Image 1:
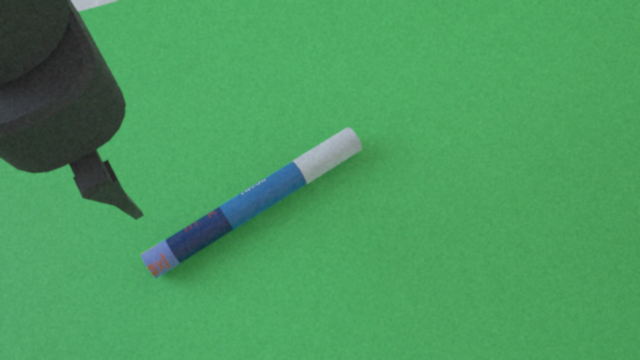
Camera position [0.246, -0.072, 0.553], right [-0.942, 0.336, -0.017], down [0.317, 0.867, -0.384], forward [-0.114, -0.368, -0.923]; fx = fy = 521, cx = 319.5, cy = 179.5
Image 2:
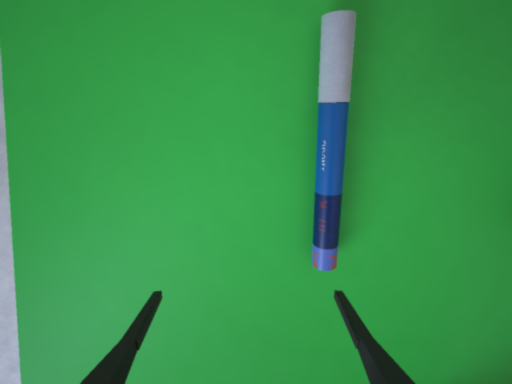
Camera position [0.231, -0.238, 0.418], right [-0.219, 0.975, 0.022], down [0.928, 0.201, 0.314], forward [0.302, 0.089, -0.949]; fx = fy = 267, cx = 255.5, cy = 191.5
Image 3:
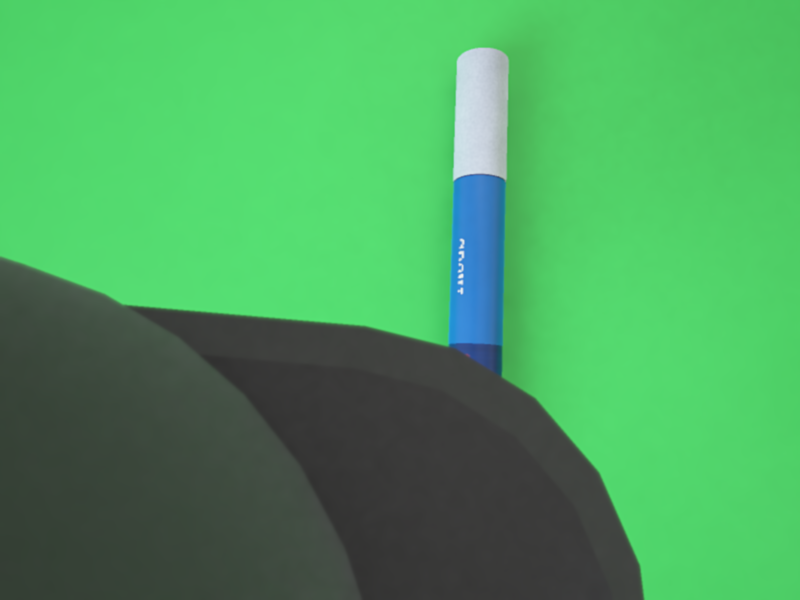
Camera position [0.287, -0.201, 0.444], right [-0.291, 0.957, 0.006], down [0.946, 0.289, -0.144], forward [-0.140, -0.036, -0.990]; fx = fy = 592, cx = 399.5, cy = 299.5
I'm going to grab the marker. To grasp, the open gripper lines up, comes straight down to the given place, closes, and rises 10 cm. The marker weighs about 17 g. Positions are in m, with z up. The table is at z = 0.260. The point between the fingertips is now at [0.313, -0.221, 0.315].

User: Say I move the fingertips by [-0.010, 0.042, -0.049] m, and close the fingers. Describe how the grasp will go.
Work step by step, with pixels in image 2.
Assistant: Open fingertips: [254, 240] and [378, 241]
Their height above the table: 0.006 m
Way in: clear.
The fingers overlap it by 0.010 m from their tips.
Width at the pads: 0.015 m
Once gripped, the pads press on it head-on.
Weight: about 17 g
Center of mass: [330, 157], 0.055 m horizontally from the middle of where it's gripped
The pads can hold that.
Answer: It's held firmly, and lifts cleanly.
